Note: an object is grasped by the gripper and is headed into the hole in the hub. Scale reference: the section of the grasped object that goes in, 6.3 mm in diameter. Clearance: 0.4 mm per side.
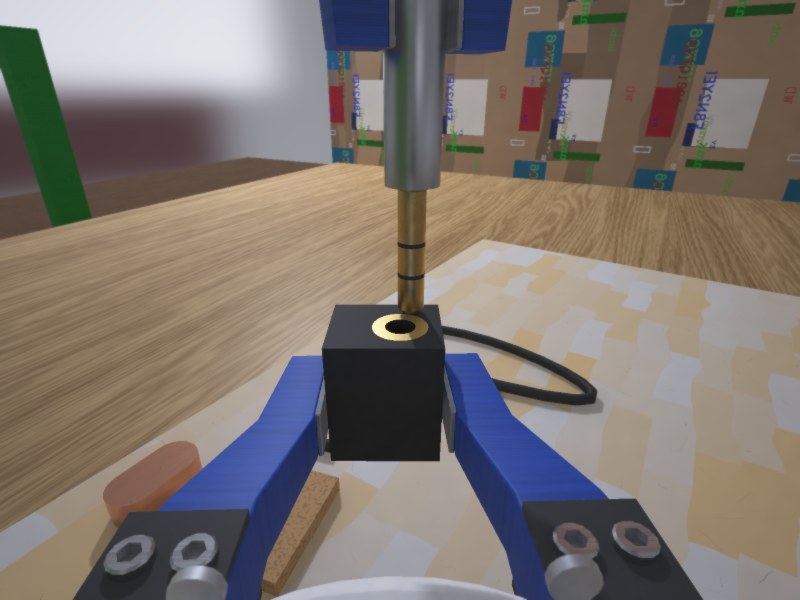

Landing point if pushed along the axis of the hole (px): [410, 311]

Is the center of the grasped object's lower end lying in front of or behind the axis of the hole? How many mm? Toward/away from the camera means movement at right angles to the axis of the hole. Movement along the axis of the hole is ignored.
Behind, 8 mm

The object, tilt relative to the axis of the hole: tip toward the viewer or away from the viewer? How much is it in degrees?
0°
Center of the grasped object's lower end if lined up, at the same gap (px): [400, 324]
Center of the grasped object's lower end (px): [410, 309]
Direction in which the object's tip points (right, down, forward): [0.00, 0.91, 0.42]
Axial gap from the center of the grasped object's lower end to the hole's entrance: 1 mm

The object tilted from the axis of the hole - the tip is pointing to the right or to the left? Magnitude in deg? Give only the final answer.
0°

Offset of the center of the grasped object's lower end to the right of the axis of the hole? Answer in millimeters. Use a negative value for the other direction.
2
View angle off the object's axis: 64°
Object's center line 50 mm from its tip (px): [413, 82]
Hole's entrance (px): [400, 326]
